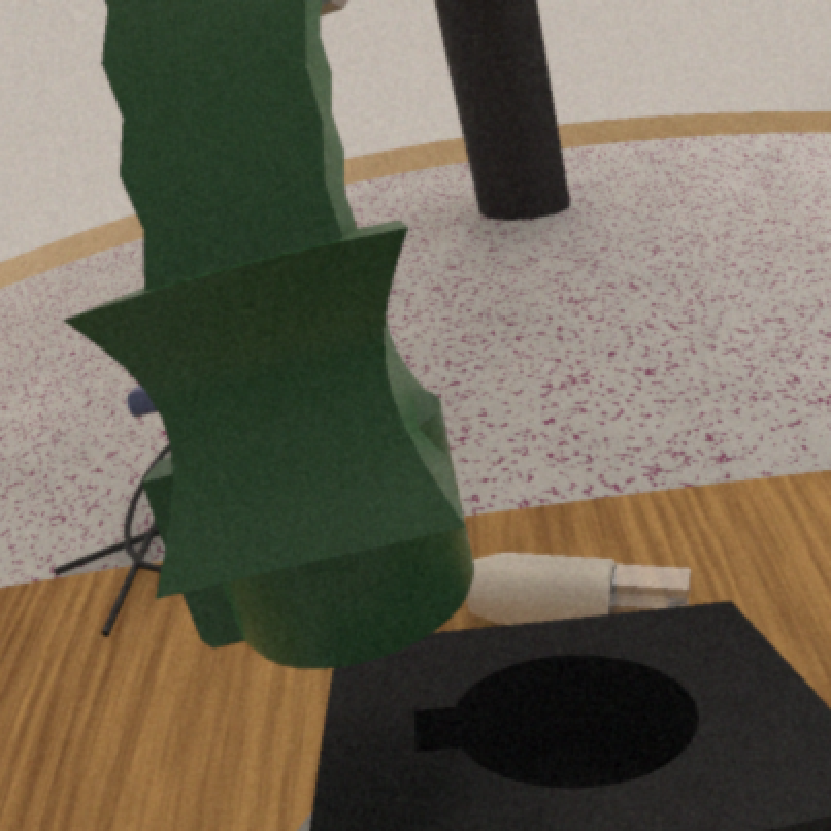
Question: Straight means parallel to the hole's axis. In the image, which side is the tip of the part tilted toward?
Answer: Right
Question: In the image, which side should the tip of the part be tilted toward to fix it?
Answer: Left
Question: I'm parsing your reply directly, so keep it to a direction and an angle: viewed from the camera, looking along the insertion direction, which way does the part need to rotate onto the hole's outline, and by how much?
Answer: clockwise 1.6°
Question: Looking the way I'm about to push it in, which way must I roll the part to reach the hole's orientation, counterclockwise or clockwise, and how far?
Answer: Clockwise, 1.6°.
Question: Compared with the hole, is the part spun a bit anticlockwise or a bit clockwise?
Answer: anticlockwise
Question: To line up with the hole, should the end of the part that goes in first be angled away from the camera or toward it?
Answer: toward
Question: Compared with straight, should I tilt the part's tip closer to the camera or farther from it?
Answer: Closer to the camera.
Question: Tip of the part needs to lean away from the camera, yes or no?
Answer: No
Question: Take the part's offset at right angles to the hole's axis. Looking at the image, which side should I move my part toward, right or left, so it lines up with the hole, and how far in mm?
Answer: Right, 15 mm
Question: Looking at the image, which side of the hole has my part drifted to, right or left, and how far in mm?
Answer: Left, 15 mm
